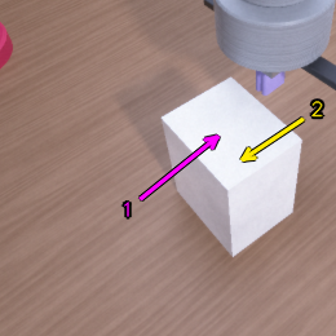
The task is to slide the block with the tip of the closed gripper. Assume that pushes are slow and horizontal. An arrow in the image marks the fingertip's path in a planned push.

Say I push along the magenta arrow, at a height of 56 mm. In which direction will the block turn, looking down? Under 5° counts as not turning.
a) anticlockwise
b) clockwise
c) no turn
b
